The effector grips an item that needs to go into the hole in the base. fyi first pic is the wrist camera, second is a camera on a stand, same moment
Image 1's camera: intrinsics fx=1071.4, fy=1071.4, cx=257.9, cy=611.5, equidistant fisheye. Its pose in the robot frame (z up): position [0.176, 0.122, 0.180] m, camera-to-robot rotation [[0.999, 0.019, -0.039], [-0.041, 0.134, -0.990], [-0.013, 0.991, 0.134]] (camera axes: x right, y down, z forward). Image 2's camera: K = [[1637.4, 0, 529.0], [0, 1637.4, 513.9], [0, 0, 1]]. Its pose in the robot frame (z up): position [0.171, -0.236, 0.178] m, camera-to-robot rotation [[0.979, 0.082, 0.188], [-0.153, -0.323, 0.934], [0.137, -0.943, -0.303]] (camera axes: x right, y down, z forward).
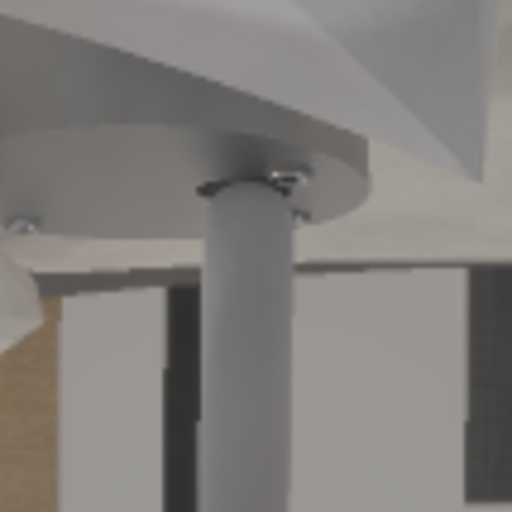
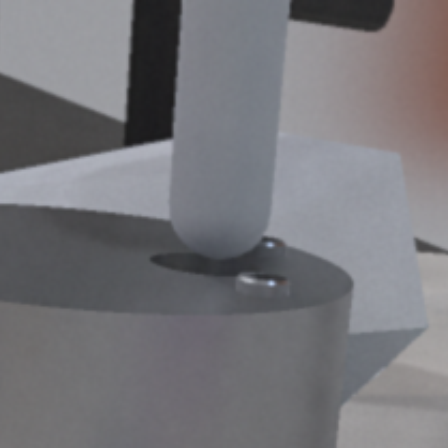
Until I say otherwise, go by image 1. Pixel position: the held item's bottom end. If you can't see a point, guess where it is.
(249, 183)
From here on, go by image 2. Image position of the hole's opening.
(206, 264)
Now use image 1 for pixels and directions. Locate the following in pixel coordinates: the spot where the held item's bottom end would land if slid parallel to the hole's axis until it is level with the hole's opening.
(249, 182)
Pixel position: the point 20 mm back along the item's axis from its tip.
(247, 322)
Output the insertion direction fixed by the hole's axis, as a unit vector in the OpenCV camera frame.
[0.01, -0.99, -0.13]
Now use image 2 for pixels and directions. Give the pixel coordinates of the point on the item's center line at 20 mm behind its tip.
(229, 95)
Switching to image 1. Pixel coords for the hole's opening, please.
(243, 191)
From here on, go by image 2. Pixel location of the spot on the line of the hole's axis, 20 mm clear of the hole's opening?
(219, 99)
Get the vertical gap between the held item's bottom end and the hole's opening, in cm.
0.0
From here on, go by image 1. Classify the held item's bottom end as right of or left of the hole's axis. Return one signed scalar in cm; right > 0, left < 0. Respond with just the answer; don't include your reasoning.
0.1
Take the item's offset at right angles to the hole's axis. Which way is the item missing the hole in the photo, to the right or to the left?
It's missing it to the right.
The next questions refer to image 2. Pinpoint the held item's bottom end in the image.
(216, 257)
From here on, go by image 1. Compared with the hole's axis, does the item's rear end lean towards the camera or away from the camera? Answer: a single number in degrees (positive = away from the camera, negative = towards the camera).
0
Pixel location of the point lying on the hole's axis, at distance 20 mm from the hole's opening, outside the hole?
(241, 325)
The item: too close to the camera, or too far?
Too close
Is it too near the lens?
Yes
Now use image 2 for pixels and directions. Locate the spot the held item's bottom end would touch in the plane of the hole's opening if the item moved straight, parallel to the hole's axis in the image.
(216, 258)
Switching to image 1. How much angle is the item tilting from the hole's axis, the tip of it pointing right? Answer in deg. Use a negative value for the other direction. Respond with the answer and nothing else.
0
